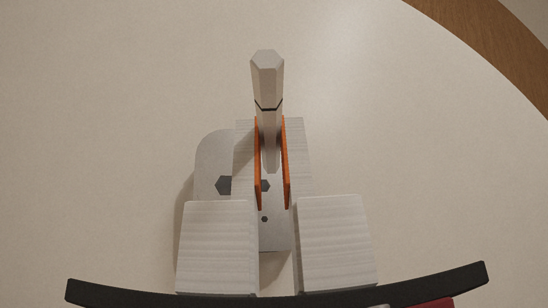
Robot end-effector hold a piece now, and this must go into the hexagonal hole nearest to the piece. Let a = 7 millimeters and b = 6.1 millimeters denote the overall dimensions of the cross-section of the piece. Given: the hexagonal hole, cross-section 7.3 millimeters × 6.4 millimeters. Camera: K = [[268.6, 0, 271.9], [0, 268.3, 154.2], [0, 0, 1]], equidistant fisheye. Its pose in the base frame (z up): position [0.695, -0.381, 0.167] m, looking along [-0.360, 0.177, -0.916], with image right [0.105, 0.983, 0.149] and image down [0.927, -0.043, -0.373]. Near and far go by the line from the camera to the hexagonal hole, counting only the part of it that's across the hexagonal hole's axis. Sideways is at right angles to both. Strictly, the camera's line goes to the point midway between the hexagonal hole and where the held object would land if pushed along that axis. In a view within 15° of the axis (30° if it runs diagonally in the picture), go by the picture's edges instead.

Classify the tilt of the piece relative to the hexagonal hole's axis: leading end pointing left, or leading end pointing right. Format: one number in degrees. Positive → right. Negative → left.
8
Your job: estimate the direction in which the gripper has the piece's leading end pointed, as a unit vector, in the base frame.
[0.00, 0.16, -0.99]
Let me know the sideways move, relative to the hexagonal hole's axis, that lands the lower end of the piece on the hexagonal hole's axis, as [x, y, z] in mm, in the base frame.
[0.1, 0.0, 0.0]
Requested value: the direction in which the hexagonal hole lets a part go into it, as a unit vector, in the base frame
[0.00, 0.00, -1.00]
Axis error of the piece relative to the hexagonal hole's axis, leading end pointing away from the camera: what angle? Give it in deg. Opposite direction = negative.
4
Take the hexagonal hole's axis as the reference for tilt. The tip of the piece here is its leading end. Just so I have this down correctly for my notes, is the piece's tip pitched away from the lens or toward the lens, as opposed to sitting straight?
Away
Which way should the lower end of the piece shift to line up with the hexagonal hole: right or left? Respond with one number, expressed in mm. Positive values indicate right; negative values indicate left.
0
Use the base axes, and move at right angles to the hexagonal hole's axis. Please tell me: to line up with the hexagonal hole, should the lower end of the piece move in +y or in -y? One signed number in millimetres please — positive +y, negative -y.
0
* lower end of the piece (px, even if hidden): (271, 167)
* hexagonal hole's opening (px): (263, 185)
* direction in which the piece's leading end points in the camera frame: [0.01, 0.36, 0.93]
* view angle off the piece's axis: 19 degrees
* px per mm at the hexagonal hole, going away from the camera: 1.8
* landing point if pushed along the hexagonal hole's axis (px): (263, 185)
